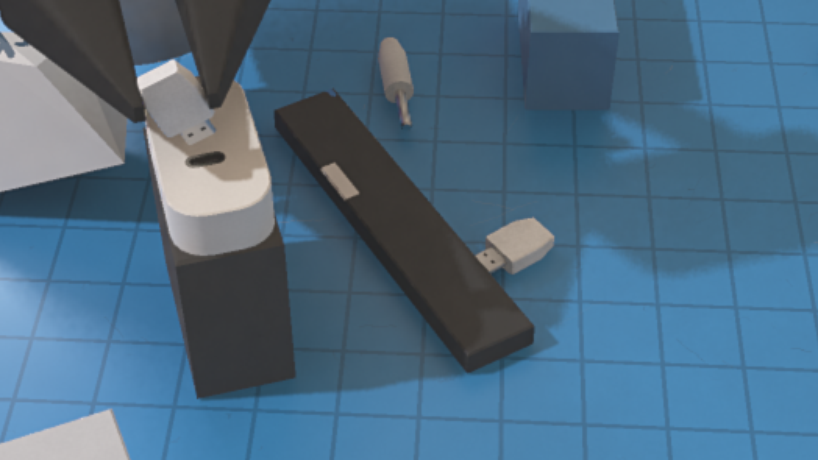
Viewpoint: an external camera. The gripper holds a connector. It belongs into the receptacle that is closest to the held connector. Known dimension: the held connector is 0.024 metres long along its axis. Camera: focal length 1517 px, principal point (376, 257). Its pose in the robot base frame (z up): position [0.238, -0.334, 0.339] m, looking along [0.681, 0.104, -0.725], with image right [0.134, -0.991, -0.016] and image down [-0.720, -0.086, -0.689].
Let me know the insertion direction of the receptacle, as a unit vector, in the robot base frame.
[0.00, 0.00, -1.00]
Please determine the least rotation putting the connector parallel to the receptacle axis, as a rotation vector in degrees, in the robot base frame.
[19, 9, 0]
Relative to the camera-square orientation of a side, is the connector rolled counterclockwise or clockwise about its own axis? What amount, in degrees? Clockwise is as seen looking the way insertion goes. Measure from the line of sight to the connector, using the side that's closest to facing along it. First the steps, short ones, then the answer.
Across its tip, its midline runs from (187, 143) to (216, 129)
Square to the camera, that would run from (188, 146) to (215, 127)
So it's rolled about 14° clockwise
Answer: 14 degrees clockwise
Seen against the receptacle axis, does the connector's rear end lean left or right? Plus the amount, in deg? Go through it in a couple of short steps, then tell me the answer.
Tip at (201, 136)
20 mm back along its center line: (165, 86)
If it were straight, that would be at (193, 76)
The difference has a component of 29.4 px left
At about 4.09 px/mm, that's 29.4 / 4.09 = 7.2 mm
Its rear end leans asin(7.2 / 20) = 21° that way, so its tip points right
Answer: 21 degrees left
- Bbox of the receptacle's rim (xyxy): [189, 154, 221, 165]
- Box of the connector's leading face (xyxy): [187, 127, 216, 145]
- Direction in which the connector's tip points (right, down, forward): [0.36, 0.56, 0.74]
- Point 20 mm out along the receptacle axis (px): (197, 101)
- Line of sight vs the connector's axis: 49 degrees
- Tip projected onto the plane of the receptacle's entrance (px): (205, 159)
